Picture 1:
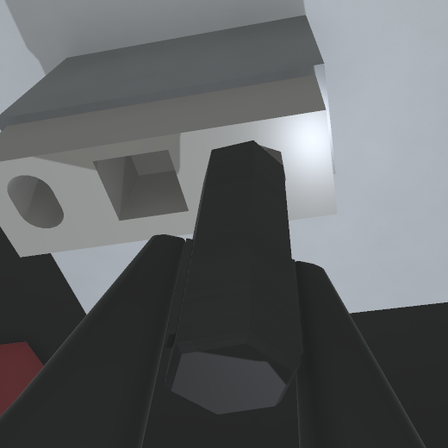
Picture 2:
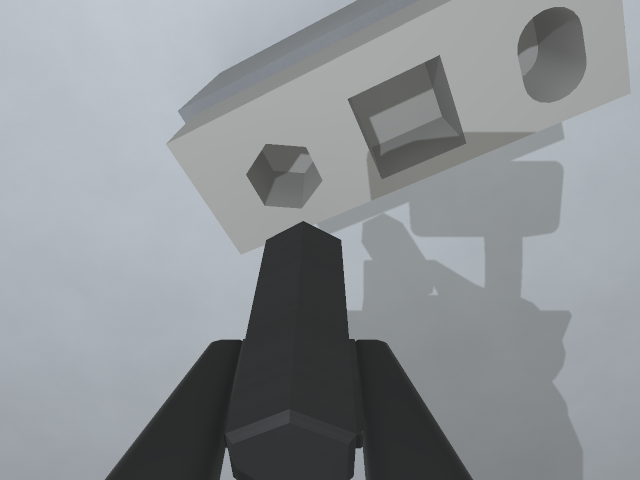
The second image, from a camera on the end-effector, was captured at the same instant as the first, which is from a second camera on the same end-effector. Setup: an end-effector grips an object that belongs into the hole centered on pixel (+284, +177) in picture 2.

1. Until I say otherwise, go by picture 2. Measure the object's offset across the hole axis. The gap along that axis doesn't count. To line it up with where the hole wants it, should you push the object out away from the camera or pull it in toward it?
Pull in
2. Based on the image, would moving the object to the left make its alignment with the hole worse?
No
